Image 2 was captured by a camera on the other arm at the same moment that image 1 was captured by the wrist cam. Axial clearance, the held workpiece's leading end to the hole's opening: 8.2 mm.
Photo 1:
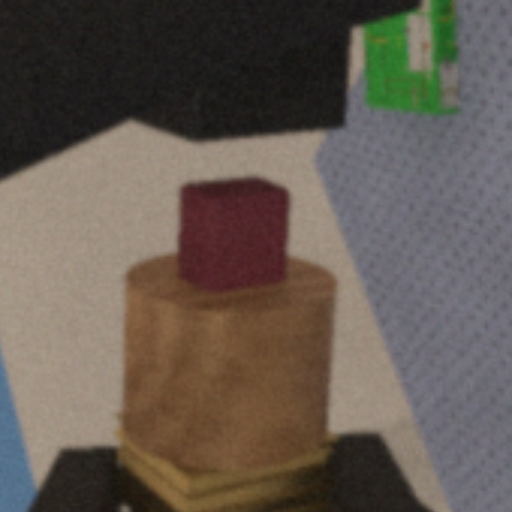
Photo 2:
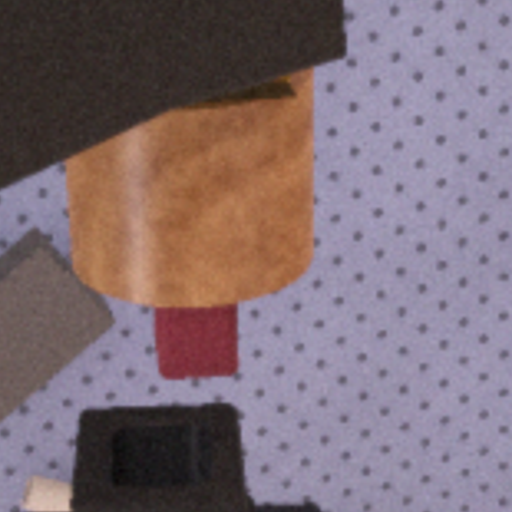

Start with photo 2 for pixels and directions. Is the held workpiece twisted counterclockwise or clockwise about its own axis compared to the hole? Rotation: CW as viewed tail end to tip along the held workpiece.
Counterclockwise
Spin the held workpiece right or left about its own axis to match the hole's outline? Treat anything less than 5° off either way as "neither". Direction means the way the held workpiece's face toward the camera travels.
neither
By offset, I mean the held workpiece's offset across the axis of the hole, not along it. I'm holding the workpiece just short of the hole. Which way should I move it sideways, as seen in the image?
Left.
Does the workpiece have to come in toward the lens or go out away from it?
in
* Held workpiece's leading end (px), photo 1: [235, 186]
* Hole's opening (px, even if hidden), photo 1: [228, 121]
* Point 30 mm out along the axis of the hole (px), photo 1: [216, 394]
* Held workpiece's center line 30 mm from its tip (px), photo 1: [224, 443]
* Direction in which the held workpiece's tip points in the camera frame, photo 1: [0.04, -0.96, -0.28]
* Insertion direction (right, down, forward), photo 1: [0.05, -0.96, -0.28]
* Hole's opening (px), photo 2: [158, 451]
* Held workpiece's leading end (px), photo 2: [195, 354]
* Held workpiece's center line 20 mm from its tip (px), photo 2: [188, 155]
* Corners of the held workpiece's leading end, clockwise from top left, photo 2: [155, 334], [227, 330], [237, 375], [161, 380]
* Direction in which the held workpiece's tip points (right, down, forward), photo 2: [0.04, 0.90, 0.42]
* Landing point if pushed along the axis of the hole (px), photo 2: [198, 429]
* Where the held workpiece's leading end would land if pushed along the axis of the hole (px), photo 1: [238, 112]
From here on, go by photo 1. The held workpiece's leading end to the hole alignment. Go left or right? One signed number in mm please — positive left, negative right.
1.0
